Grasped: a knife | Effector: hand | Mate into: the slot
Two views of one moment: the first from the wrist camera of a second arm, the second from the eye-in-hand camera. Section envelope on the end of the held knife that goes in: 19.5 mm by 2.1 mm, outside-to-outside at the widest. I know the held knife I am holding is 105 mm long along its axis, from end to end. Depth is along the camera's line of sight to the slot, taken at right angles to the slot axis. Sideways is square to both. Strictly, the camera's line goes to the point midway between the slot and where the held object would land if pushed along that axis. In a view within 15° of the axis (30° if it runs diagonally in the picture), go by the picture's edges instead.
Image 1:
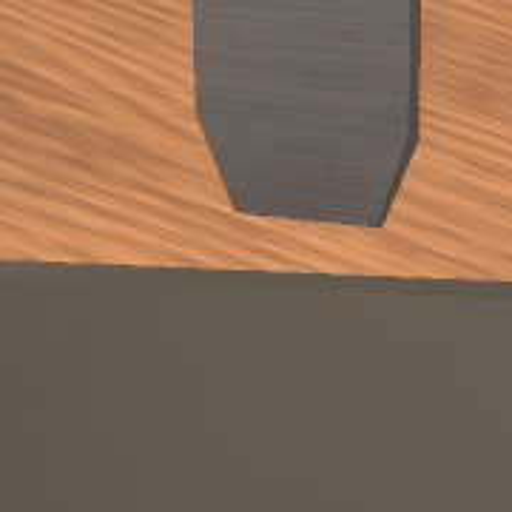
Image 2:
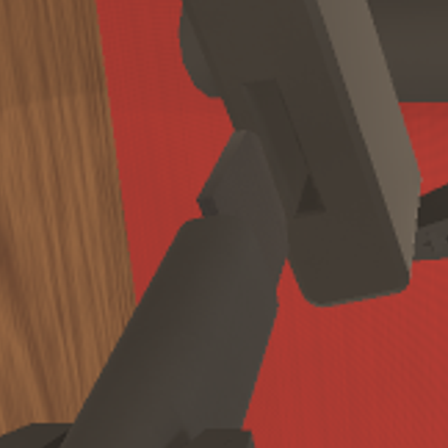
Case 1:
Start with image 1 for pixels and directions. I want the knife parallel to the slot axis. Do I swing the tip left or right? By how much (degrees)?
Right, 2.2 deg
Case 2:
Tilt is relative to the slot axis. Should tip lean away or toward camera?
toward
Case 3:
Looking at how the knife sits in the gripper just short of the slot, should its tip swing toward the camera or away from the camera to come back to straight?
Its tip should swing 3.5° toward the camera.
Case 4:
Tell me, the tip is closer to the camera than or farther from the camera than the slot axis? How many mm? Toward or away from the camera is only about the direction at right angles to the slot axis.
Farther, 2.6 mm
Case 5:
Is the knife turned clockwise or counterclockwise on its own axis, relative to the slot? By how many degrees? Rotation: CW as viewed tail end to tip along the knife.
Clockwise, 2.0 deg
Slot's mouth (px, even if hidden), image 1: (314, 290)
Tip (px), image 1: (308, 220)
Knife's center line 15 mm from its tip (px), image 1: (307, 42)
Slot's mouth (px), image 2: (284, 150)
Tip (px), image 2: (268, 176)
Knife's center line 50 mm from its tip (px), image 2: (216, 304)
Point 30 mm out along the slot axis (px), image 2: (256, 227)
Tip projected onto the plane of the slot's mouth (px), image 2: (274, 161)
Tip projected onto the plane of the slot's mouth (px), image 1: (311, 293)
